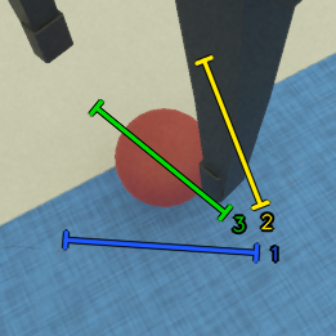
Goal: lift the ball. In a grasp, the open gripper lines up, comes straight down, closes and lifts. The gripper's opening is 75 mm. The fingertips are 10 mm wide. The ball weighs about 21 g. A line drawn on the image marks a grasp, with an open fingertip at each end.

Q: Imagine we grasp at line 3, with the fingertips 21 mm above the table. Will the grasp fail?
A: No
